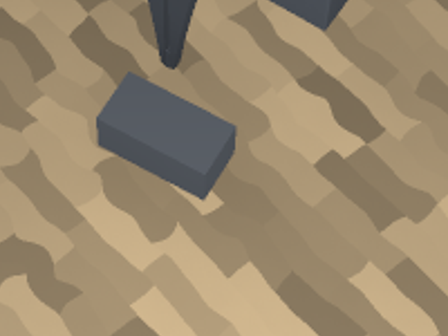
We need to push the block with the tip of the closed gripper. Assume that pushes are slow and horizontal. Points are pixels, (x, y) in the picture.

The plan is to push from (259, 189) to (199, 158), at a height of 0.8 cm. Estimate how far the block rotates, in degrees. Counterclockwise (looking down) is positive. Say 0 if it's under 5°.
0
